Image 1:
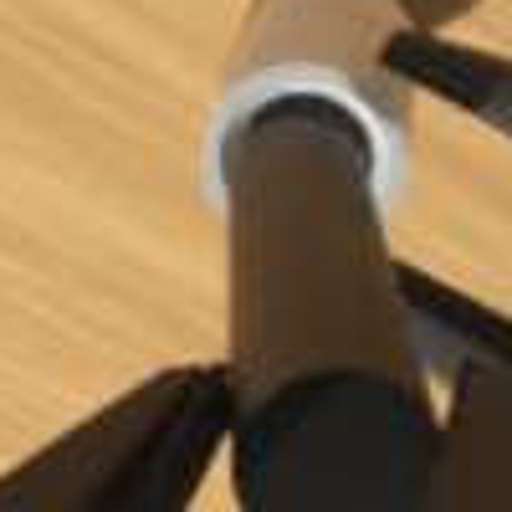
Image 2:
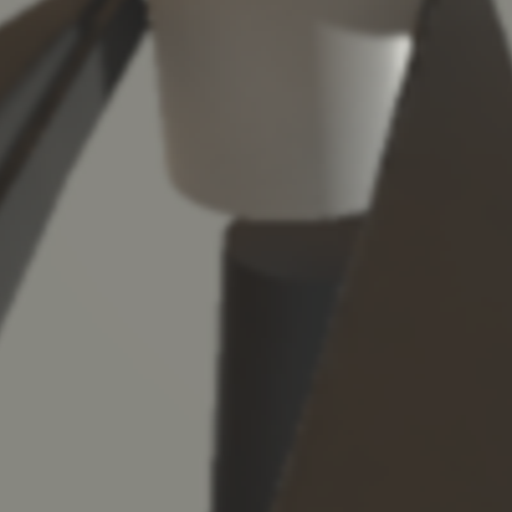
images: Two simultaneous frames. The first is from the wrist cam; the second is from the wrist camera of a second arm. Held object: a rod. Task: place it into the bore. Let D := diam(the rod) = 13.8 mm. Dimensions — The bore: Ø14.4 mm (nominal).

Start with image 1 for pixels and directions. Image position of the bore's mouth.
(304, 161)
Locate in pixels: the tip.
(298, 183)
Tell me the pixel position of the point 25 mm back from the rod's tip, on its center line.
(309, 258)
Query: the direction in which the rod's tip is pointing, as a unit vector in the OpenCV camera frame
[-0.25, -0.30, 0.92]
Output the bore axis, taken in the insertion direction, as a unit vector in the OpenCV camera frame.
[-0.12, -0.35, 0.93]
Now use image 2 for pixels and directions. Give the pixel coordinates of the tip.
(313, 238)
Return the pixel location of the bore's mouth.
(307, 149)
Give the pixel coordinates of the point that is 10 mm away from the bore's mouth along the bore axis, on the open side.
(315, 264)
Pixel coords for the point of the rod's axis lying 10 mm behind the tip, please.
(306, 354)
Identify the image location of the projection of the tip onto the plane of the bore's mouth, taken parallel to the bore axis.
(307, 149)
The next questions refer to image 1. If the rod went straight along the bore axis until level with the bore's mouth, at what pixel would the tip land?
(304, 161)
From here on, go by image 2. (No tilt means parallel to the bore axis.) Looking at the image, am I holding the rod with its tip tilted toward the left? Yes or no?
No
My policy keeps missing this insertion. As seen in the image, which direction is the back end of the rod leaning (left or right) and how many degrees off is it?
Left, 6.9 degrees
